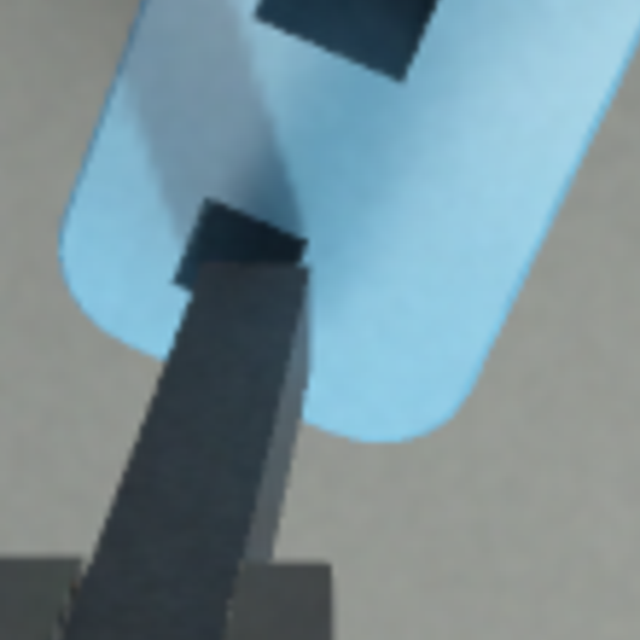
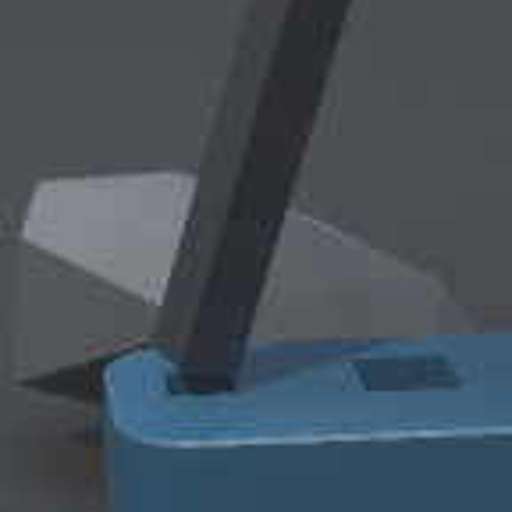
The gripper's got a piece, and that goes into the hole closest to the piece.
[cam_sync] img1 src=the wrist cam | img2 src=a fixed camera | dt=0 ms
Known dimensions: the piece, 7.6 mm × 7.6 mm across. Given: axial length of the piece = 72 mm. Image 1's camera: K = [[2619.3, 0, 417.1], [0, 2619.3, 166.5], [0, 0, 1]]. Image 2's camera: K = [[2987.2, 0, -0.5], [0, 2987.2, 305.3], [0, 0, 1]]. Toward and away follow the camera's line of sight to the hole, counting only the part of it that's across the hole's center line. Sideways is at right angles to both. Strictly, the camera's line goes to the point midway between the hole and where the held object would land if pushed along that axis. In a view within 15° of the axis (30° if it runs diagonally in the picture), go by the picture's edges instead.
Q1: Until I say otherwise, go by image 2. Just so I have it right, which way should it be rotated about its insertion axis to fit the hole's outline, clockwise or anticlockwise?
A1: Clockwise

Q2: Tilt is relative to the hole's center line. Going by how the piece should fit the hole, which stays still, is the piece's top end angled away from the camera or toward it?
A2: The top end is angled 1.7 degrees toward the camera.

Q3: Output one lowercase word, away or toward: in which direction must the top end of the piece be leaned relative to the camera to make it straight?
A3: away

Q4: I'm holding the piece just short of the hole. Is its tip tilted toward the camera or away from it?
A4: Away from the camera.

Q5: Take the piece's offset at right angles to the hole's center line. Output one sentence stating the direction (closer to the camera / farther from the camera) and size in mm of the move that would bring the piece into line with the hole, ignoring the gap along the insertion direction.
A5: Move it 2.8 mm farther from the camera.

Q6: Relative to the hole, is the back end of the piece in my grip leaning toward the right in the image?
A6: Yes

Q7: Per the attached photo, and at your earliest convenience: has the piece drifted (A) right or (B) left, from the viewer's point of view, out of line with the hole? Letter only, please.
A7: B

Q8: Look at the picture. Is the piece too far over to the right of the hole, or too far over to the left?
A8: left

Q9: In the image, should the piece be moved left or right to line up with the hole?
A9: Right
